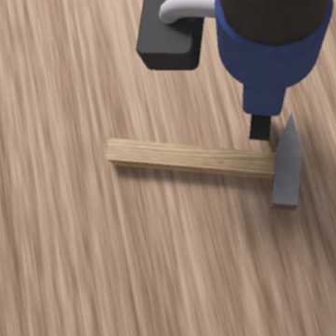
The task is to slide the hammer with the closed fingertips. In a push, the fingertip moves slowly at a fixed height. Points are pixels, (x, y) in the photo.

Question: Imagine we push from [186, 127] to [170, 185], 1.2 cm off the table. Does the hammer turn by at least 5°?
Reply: Yes.

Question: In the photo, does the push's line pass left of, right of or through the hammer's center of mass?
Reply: Left of it

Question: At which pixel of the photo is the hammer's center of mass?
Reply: [276, 168]
